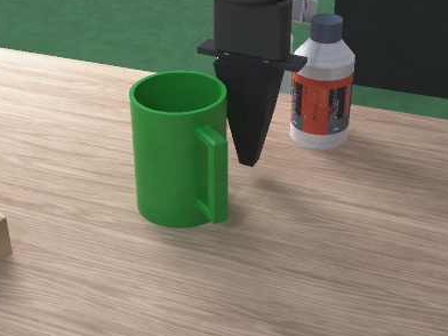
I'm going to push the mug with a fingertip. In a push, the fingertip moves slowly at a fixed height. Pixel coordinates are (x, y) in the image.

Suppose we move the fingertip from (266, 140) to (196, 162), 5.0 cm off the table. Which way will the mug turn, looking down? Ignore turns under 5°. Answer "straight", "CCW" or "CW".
CW
